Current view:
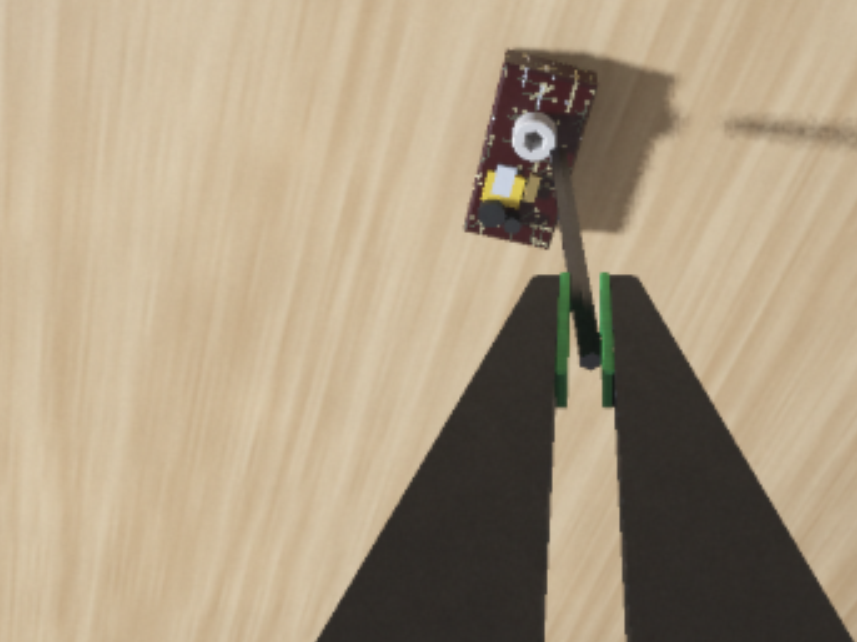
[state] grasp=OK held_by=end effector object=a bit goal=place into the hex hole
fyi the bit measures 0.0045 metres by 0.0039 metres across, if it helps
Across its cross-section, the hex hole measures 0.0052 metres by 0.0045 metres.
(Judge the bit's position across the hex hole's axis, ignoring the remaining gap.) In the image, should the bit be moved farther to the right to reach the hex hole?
No
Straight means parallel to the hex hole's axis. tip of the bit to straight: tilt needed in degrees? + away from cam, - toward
+4°
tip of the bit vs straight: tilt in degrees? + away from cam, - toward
-4°
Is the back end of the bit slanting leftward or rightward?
It slants rightward.
